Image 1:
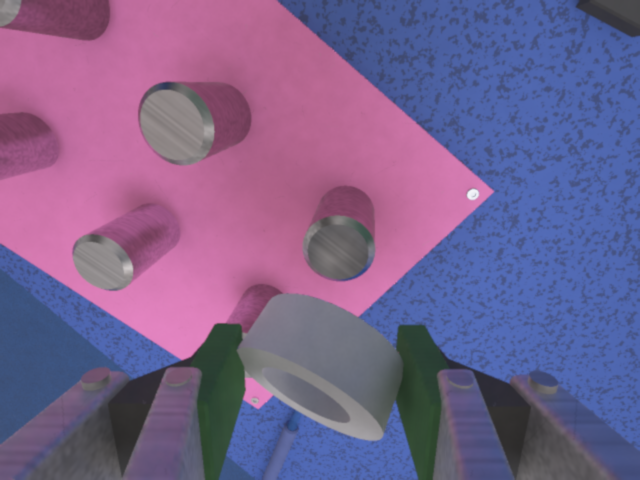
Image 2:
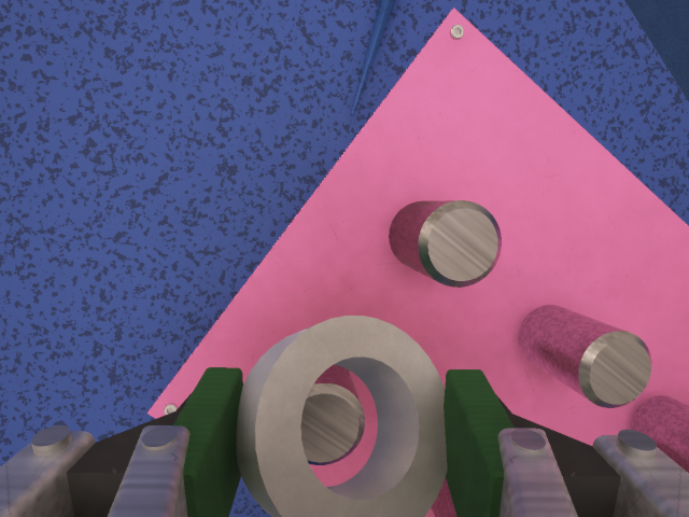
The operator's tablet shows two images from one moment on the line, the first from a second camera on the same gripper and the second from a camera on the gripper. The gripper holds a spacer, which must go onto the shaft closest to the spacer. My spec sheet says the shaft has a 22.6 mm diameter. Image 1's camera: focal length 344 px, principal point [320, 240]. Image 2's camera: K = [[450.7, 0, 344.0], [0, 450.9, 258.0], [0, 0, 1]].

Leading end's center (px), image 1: [332, 340]
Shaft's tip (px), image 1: [337, 252]
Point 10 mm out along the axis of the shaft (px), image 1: [334, 268]
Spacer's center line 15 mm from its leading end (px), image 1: [304, 395]
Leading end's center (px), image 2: [328, 422]
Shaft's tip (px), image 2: [323, 428]
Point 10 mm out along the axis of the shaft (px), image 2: [326, 449]
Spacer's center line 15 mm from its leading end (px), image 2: [363, 424]
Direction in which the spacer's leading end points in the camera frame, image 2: [-0.44, 0.29, 0.85]
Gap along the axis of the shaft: 24 mm
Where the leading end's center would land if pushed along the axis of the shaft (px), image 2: [319, 378]
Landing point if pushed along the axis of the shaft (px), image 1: [339, 290]
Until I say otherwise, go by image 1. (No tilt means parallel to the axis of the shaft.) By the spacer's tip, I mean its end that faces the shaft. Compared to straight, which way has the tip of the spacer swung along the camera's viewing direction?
Toward the camera
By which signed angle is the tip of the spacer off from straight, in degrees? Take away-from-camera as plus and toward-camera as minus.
-26°
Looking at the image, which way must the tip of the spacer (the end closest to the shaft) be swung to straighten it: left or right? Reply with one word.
left
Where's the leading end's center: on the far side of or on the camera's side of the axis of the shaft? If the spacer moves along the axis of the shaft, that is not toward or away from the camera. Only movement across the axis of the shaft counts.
Far side
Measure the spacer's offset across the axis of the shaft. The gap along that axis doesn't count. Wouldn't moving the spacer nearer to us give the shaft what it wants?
Yes
